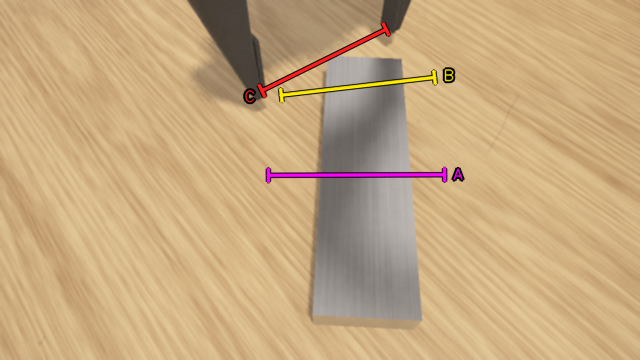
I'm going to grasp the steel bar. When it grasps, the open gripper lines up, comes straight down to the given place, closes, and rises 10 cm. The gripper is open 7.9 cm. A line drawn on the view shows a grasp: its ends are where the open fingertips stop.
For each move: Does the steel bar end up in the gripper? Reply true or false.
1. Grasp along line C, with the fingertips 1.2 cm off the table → false
